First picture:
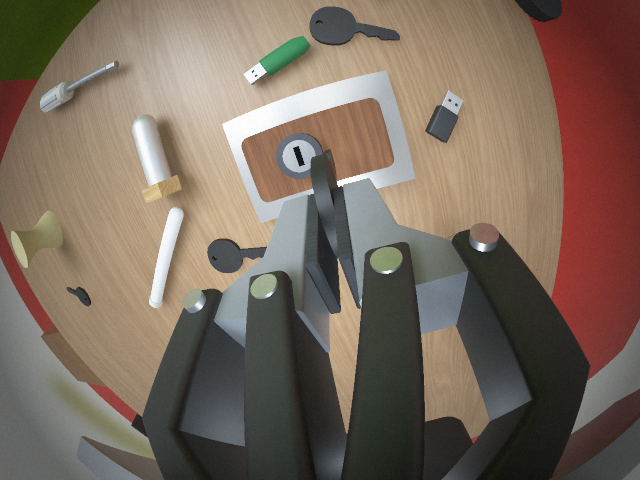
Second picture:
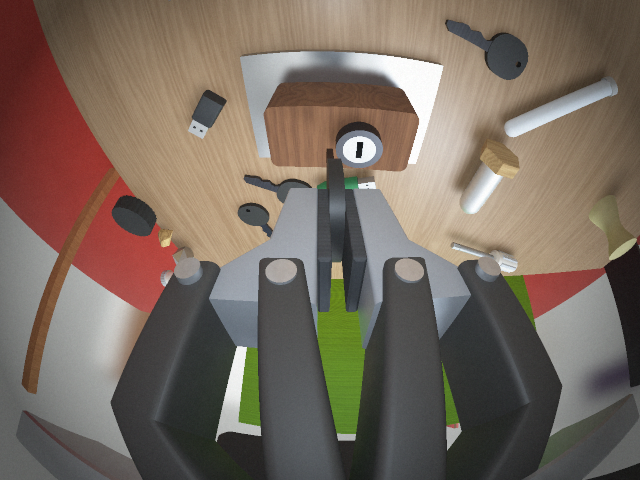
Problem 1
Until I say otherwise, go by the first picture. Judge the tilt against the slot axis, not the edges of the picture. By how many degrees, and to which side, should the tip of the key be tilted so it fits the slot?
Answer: 2° to the right

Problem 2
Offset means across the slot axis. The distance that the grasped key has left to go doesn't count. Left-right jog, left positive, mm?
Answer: 13.2 mm

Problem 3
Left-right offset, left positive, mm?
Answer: -13.2 mm

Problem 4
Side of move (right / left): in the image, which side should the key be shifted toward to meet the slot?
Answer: Left

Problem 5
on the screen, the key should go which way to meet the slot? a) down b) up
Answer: a

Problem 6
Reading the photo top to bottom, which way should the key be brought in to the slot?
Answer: Toward the bottom

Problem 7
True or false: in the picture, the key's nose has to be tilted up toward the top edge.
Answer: False

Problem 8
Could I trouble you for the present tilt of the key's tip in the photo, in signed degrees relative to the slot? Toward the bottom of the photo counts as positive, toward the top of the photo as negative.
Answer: -16°

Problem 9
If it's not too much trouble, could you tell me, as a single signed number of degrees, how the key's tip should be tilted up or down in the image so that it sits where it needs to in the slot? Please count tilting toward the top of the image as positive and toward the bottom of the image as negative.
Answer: -16°
